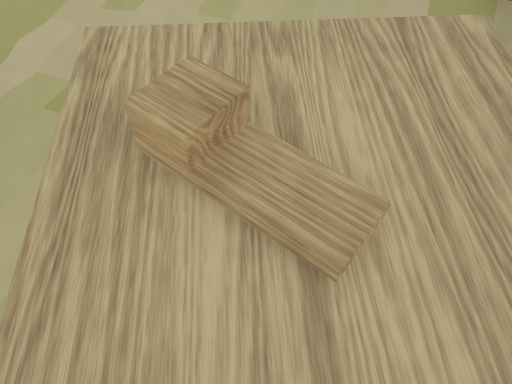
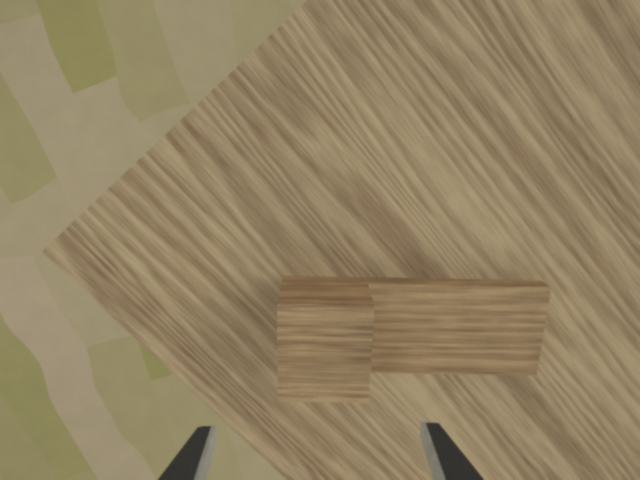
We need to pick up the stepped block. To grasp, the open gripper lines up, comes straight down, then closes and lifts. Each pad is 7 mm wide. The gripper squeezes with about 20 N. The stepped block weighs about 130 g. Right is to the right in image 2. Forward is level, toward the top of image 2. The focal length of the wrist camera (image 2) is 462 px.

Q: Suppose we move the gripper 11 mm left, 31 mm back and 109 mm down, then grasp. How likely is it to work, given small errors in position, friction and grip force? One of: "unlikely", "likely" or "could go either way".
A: unlikely
